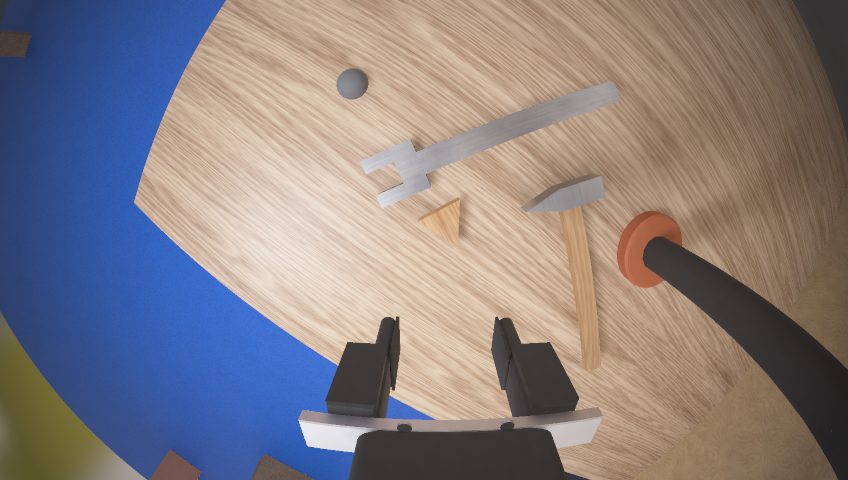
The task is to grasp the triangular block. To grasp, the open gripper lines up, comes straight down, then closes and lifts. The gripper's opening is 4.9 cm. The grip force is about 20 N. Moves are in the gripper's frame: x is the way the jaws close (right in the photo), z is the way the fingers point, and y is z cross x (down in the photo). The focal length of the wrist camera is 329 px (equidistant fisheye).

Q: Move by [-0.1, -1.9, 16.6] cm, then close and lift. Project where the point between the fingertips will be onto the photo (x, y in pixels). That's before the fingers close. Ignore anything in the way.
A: [438, 221]

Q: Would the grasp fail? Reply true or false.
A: false

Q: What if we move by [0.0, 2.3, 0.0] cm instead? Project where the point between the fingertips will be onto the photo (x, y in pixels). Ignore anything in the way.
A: [445, 367]

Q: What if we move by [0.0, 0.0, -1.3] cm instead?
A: [447, 348]

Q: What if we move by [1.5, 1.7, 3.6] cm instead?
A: [466, 324]

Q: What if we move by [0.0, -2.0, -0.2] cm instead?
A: [448, 302]

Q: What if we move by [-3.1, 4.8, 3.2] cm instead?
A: [395, 365]

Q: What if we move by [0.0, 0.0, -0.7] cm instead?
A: [447, 342]

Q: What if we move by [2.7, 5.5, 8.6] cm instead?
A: [472, 332]

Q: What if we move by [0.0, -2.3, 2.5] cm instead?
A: [446, 275]
